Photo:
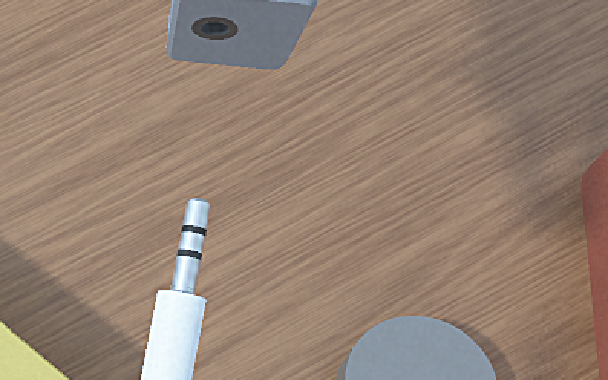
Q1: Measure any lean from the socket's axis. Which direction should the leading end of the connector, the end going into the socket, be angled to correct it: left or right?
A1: left
